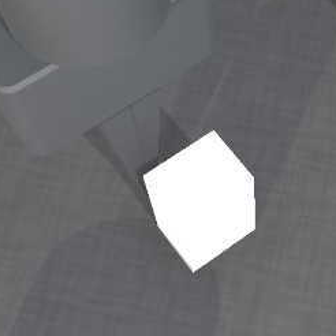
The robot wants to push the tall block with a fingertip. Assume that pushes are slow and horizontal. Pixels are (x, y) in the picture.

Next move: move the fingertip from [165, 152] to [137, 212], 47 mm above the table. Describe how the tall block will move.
It slides, and turns counterclockwise by about 25° (seen from above).
